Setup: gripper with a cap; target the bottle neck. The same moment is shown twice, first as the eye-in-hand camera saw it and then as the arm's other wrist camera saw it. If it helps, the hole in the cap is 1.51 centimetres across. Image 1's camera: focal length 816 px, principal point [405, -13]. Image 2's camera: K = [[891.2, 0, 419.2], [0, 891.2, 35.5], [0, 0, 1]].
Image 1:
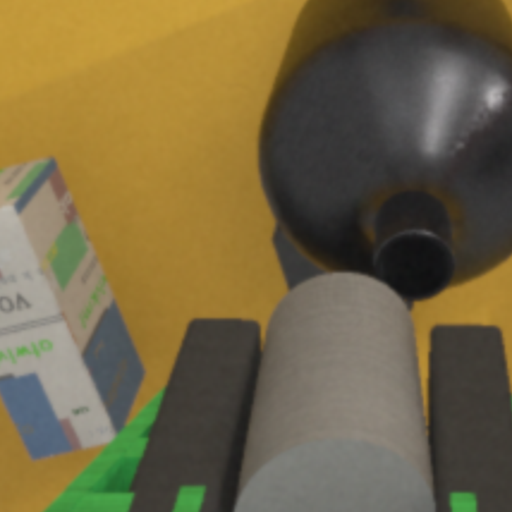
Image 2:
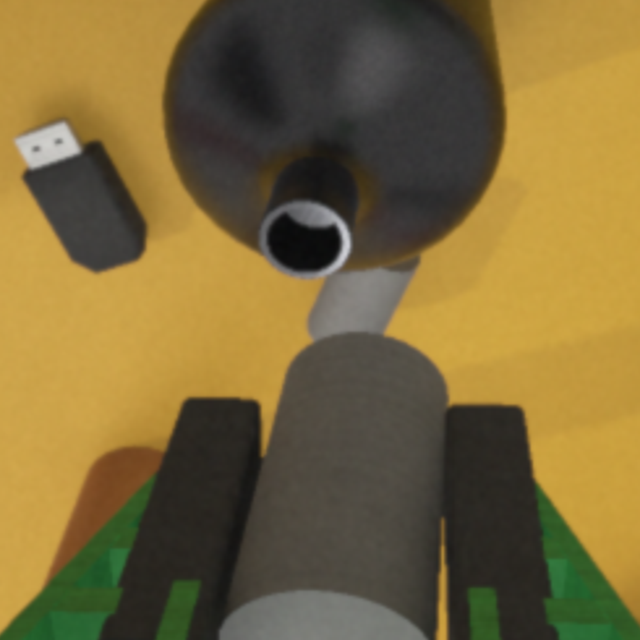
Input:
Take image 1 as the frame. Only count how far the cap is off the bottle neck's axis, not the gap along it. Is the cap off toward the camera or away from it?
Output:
toward

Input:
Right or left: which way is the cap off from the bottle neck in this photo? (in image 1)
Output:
It's off to the left.

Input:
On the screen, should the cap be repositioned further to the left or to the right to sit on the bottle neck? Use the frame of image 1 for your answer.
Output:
It should be repositioned further to the right.

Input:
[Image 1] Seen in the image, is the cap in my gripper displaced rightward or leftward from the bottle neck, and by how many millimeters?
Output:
Leftward, 11 mm

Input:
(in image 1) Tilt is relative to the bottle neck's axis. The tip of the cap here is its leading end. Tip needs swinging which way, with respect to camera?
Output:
Toward the camera.

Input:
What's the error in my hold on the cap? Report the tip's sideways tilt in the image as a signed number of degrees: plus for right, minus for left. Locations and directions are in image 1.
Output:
-2°

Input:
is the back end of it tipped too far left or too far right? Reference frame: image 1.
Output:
right
